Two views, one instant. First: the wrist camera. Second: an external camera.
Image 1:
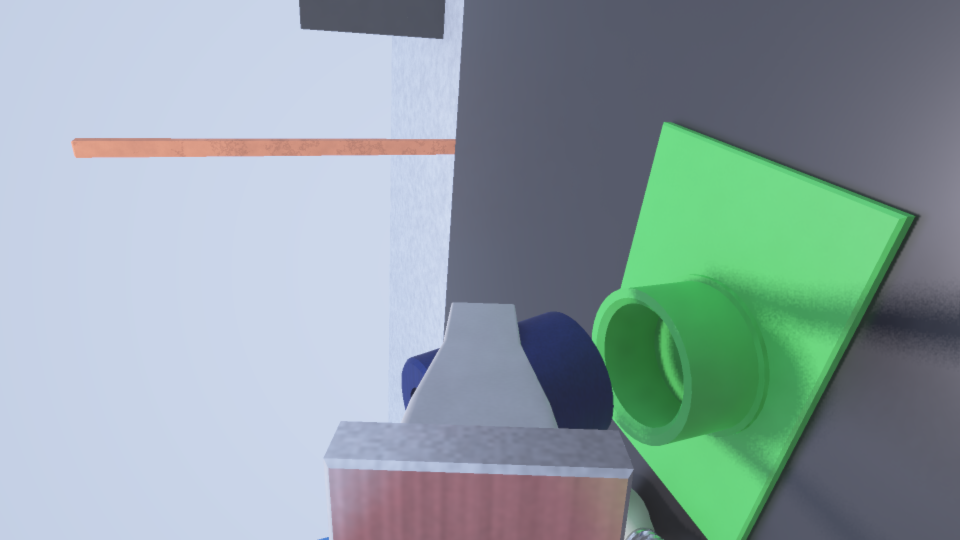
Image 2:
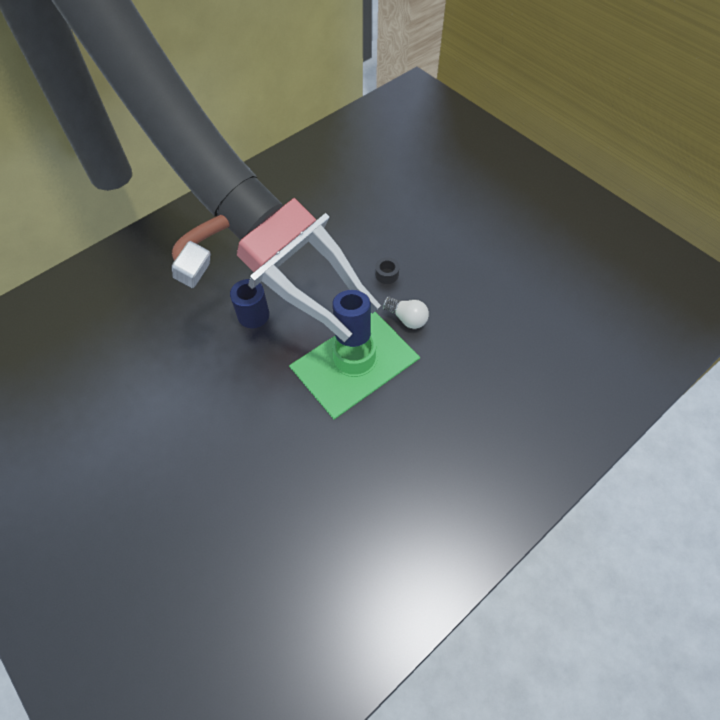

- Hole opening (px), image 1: (634, 365)
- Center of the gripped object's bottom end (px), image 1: (569, 373)
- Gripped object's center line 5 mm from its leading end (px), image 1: (555, 379)
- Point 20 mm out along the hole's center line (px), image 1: (580, 375)
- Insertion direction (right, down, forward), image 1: [0.93, -0.09, 0.35]
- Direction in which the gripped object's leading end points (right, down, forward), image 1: [0.87, -0.24, 0.42]
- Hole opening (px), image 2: (354, 344)
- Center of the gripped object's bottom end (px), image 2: (353, 333)
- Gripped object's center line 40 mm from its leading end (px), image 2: (351, 306)
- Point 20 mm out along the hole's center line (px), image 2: (353, 334)
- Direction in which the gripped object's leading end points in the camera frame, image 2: [0.03, 0.65, 0.76]
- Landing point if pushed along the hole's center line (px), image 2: (353, 345)
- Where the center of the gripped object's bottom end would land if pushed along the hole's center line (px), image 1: (635, 362)
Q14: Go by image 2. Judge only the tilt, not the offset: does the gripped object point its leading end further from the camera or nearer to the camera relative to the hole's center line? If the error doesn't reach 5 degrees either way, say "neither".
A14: Nearer
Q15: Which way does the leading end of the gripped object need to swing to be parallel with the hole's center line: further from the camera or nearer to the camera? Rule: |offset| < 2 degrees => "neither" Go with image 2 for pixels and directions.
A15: Further
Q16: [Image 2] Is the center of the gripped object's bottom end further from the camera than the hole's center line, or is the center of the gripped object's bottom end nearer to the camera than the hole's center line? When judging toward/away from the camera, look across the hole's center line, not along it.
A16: Nearer
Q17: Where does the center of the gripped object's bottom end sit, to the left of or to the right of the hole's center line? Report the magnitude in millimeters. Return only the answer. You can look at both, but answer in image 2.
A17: Left, 0.8 mm
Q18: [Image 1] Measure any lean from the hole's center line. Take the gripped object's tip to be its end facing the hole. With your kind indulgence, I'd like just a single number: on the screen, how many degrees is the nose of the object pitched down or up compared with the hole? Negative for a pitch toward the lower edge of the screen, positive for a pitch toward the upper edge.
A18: +10°
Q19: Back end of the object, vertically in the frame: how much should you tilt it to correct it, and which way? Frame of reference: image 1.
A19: 10°, up
